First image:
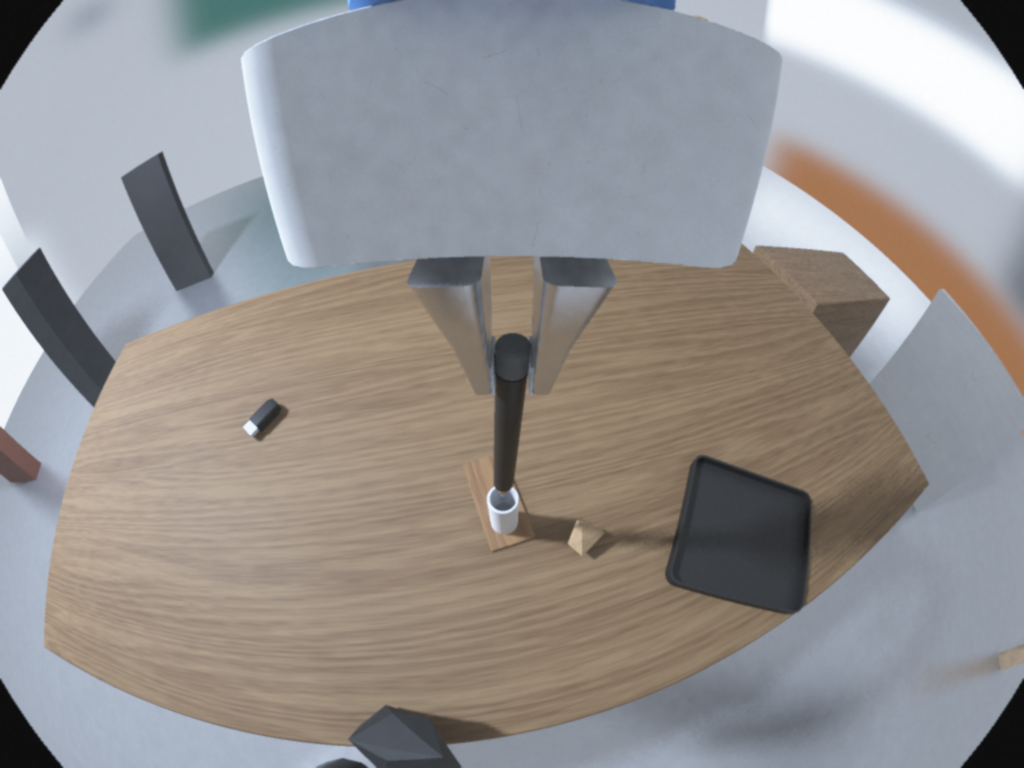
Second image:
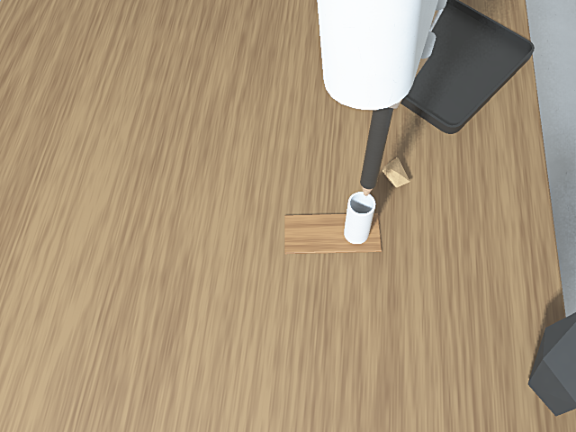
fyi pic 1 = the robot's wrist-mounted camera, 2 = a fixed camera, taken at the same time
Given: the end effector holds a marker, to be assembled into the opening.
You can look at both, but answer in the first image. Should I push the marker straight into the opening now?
Not yet. Tilt the marker's top 3° to the left, pivoting on its leading end. Then slide it straight in.

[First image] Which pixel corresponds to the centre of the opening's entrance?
(503, 498)

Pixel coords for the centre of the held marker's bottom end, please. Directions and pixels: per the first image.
(502, 495)

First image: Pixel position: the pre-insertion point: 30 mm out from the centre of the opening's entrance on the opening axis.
(501, 481)

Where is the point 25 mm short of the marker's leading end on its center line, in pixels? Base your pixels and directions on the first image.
(503, 480)

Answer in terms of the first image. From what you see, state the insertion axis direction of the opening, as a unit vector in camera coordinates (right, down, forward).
[0.00, 0.63, 0.78]

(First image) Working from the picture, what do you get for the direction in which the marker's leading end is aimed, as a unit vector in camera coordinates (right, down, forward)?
[-0.05, 0.63, 0.78]

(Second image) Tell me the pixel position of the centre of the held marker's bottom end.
(365, 197)

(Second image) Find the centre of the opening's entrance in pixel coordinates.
(361, 203)

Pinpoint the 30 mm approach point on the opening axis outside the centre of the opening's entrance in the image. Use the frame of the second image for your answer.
(365, 183)

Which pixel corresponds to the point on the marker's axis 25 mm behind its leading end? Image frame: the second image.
(368, 179)

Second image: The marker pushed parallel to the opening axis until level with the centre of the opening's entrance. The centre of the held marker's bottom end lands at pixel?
(364, 204)

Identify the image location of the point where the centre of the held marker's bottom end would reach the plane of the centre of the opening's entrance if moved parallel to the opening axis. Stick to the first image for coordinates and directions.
(502, 501)
